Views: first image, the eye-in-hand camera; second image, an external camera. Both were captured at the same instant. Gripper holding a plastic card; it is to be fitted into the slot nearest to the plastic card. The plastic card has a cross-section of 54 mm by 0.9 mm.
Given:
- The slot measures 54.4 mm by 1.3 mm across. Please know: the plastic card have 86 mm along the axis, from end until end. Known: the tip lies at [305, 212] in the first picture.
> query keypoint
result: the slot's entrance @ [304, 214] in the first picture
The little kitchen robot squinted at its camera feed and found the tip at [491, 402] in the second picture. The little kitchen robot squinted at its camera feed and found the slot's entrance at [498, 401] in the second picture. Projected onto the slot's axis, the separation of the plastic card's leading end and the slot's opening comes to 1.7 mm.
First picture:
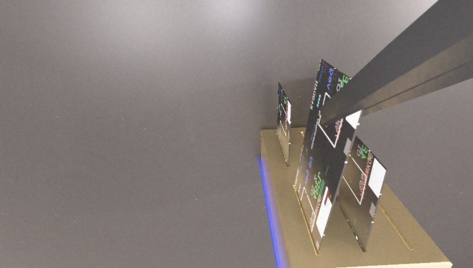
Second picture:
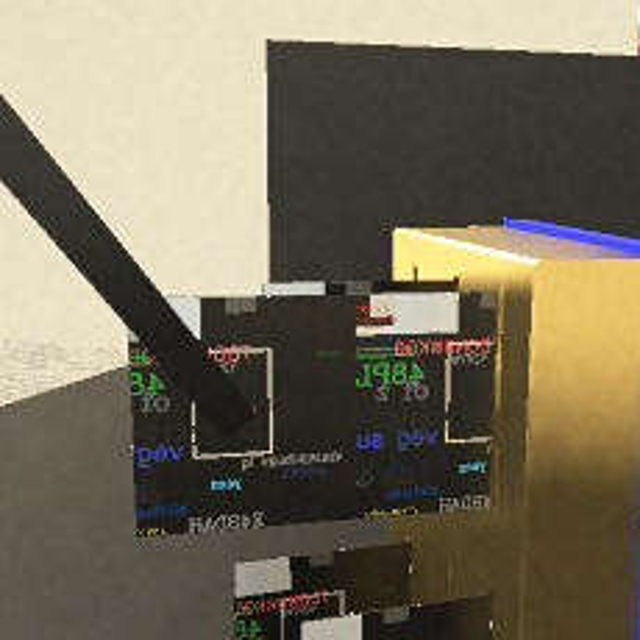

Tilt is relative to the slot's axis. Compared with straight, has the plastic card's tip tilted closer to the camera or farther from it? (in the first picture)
Closer to the camera.
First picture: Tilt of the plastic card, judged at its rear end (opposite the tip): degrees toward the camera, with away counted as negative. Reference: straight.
-2°
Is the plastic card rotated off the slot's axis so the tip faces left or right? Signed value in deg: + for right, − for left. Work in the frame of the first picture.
-6
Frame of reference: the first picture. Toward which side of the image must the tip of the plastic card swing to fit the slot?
Right
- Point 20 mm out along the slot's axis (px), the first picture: [307, 188]
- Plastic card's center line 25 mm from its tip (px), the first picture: [313, 179]
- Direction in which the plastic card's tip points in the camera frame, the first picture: [-0.06, 0.88, 0.47]
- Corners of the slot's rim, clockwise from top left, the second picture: [500, 294], [503, 295], [495, 504], [493, 503]
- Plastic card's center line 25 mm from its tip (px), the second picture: [394, 407]
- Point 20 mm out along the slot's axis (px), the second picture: [425, 407]
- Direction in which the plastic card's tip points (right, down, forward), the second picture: [0.91, -0.08, 0.41]
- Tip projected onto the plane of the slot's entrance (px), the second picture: [498, 401]
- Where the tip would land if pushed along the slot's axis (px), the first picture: [304, 214]
